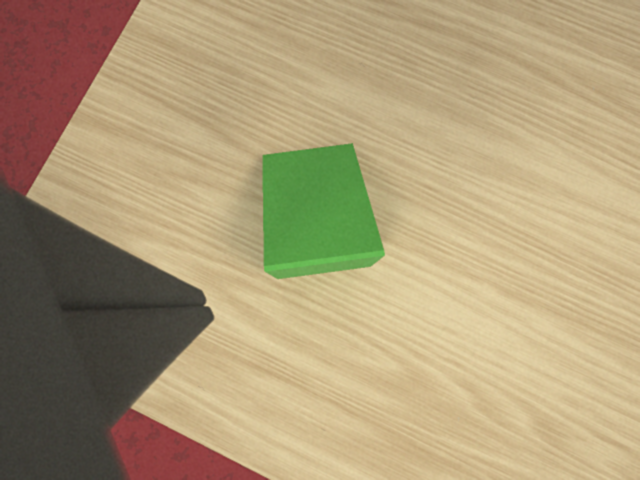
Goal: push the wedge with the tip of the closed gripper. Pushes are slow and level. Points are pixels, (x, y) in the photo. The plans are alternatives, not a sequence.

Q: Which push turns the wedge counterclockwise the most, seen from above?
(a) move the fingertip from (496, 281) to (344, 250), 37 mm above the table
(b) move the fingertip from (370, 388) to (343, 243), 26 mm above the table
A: (b)

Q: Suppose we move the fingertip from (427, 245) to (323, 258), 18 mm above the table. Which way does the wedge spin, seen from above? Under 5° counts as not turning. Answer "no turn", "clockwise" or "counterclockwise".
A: clockwise

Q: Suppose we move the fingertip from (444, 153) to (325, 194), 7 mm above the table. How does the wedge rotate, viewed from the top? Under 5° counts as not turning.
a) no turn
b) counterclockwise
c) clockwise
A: b

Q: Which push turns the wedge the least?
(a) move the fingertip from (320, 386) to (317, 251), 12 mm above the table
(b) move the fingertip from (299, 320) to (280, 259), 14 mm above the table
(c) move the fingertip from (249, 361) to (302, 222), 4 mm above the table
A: (a)
